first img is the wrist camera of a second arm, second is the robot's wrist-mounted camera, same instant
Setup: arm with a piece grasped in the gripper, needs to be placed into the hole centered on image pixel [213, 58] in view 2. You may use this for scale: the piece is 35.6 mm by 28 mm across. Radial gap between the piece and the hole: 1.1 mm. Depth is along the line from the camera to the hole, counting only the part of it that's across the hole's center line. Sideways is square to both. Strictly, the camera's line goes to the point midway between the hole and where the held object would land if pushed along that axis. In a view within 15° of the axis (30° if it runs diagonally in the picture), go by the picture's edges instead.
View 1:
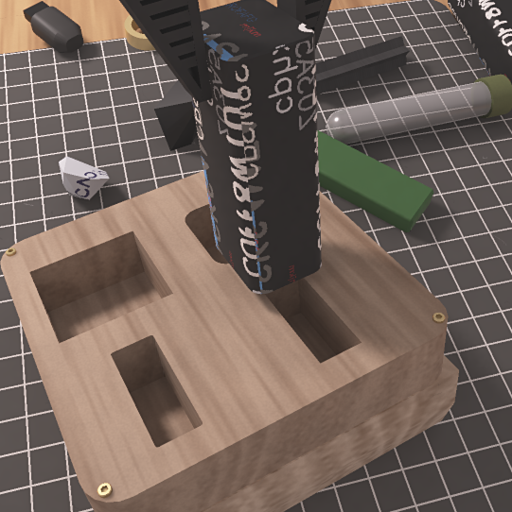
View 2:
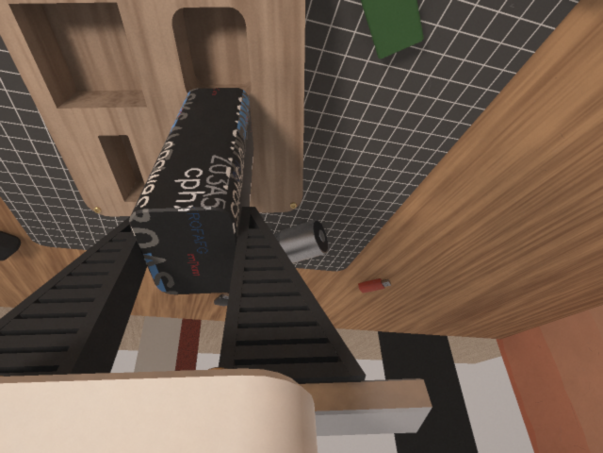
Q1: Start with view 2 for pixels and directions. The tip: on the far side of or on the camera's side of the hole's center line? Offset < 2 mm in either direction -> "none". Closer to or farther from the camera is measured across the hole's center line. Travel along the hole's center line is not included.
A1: Far side
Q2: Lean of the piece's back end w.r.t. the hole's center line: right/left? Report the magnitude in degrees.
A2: Right, 1°
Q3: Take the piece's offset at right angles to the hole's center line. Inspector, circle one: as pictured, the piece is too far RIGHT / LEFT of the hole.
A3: Right
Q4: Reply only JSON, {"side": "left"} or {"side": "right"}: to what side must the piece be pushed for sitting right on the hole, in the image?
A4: {"side": "left"}
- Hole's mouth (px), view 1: (233,226)
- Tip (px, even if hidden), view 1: (267,254)
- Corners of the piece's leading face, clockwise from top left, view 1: (213,241), (276,216), (325,267), (257,298)
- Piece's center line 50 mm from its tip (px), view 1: (255,134)
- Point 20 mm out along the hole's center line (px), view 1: (227,185)
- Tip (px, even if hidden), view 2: (222,125)
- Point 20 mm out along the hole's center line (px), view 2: (206,73)
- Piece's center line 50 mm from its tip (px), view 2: (207,186)
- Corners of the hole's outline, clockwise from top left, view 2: (168,7), (244,6), (252,100), (187,101)
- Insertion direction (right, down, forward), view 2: [-0.03, -0.66, 0.75]
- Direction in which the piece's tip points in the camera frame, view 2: [-0.05, -0.66, 0.75]
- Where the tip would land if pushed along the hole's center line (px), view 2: (223,120)
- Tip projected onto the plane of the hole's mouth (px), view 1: (269,266)
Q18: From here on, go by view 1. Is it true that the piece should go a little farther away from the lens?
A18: Yes
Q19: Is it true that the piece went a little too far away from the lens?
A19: No
